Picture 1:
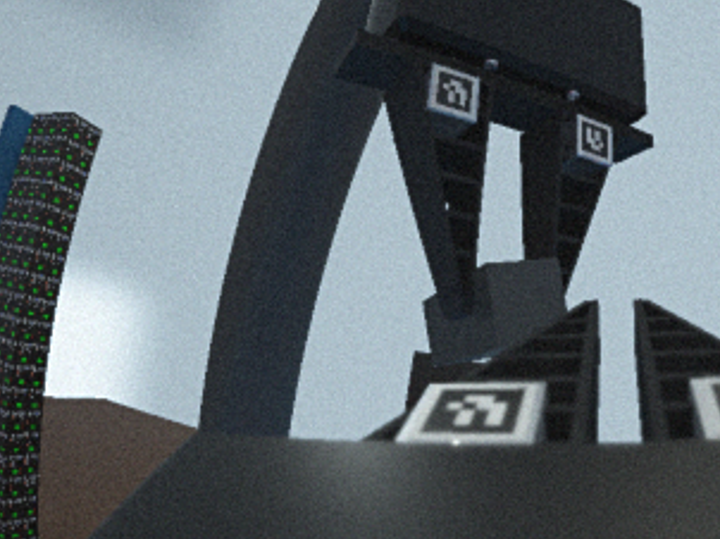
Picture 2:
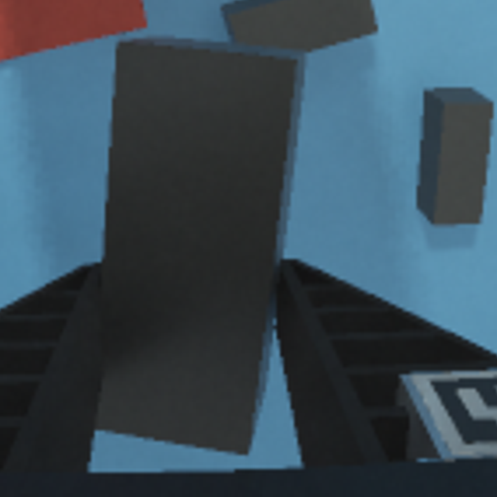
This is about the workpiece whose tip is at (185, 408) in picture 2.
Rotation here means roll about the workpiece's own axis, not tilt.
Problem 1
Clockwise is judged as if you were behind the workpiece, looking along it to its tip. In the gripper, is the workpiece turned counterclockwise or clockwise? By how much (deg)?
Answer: Clockwise, 11°
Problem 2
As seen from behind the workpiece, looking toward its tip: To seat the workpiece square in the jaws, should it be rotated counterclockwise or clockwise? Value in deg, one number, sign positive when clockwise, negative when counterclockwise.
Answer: -11
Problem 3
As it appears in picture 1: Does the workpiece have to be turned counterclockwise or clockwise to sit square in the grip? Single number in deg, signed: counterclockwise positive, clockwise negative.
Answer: -11
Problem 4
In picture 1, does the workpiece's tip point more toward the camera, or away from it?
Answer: Toward
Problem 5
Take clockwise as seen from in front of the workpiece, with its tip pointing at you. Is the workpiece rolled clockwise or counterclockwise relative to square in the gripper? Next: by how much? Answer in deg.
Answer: Counterclockwise, 11°
